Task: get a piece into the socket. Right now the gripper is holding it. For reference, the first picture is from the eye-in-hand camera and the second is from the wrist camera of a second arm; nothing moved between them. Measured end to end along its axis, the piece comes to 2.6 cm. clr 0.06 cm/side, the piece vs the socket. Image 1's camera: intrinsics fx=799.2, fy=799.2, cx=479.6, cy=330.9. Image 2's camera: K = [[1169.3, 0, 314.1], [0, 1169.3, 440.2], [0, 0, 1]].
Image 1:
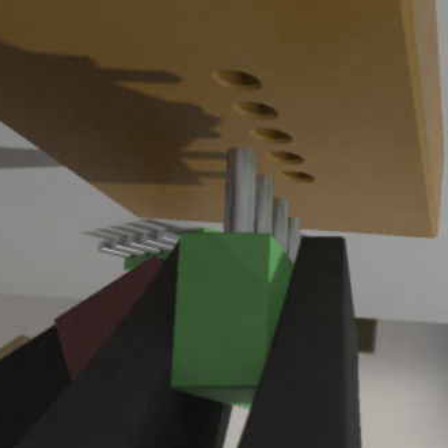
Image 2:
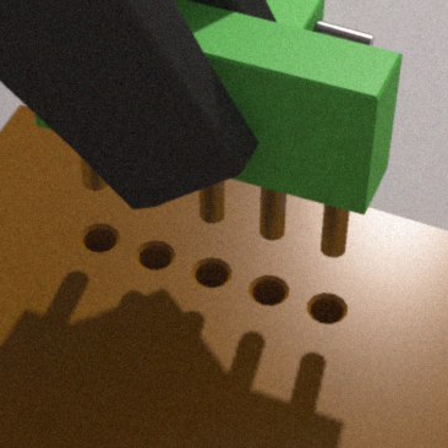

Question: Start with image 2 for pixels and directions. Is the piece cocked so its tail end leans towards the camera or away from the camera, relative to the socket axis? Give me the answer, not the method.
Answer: Away
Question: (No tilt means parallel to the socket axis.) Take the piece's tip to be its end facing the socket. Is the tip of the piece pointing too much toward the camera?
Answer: Yes
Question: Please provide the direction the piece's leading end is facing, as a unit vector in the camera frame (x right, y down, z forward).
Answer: [-0.06, 0.62, 0.78]
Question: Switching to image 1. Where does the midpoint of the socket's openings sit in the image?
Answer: (271, 136)
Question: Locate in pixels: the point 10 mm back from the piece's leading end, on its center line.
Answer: (272, 277)
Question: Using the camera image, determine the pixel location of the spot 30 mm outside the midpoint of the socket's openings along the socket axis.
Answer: (246, 365)
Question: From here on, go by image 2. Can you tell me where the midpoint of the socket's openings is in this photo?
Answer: (211, 272)
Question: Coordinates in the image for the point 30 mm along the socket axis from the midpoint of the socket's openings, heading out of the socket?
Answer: (209, 87)
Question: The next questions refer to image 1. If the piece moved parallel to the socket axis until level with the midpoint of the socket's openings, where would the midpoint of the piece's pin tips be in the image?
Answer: (283, 135)
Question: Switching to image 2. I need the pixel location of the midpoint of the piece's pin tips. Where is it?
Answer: (212, 215)
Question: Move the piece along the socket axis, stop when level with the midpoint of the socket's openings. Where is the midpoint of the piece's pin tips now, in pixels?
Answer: (212, 263)
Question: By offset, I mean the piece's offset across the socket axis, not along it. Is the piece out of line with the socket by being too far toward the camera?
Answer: No
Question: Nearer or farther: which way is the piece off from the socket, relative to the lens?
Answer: Farther
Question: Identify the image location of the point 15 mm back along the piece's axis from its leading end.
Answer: (210, 115)
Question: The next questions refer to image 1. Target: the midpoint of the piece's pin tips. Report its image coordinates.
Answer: (276, 201)
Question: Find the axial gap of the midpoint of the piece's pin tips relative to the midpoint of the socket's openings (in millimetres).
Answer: 8.8
